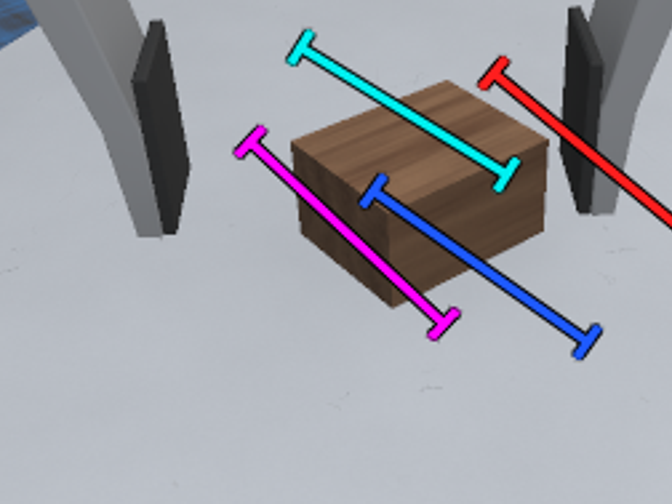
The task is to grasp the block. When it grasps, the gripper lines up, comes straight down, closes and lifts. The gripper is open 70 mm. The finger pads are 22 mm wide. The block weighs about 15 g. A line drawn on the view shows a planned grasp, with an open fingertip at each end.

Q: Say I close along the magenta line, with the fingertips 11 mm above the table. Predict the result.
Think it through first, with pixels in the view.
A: Open fingertips: [250, 141] and [443, 324]
Way in: clear.
The fingers overlap it by 11 mm from their tips.
Width at the pads: 30 mm
Once gripped, the pads press on it head-on.
Weight: about 15 g
Center of mass: [421, 187], 16 mm horizontally from the middle of where it's gripped
The pads can hold that.
Answer: It's held firmly, and lifts cleanly.
